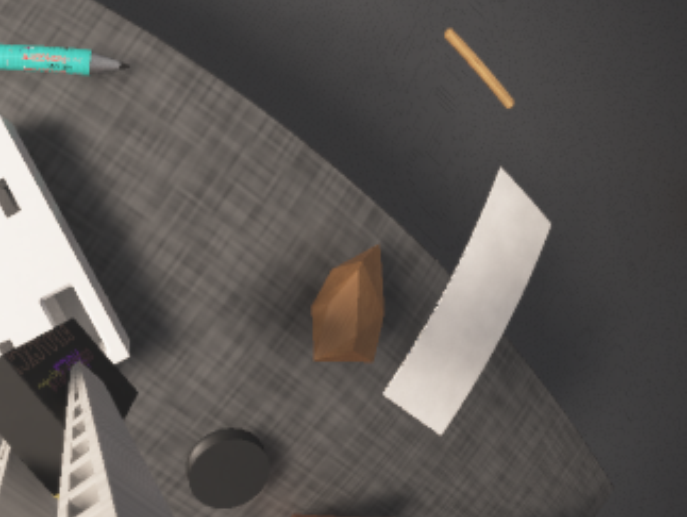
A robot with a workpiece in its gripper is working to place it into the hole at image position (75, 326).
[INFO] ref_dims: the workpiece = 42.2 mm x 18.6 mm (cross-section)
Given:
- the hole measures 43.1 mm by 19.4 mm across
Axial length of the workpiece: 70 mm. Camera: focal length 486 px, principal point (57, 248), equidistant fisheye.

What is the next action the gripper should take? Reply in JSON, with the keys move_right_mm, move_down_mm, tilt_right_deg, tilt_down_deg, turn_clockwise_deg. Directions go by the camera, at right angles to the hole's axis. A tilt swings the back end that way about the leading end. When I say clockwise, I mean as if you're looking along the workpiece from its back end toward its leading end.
{"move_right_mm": -14.8, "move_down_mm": -0.5, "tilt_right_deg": 9, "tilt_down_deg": 3, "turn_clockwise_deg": 15}
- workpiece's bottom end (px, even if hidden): (90, 368)
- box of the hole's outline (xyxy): [41, 285, 108, 366]
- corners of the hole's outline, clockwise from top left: (41, 301), (71, 285), (108, 352), (77, 366)
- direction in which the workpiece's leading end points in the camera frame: [0.31, -0.02, 0.95]
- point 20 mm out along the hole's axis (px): (70, 335)
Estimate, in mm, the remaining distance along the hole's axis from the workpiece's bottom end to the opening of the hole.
Hard to tell from this far: probably 65 to 94 mm. A closer look would settle it.
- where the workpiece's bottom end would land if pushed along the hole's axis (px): (101, 328)
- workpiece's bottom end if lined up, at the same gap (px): (55, 365)
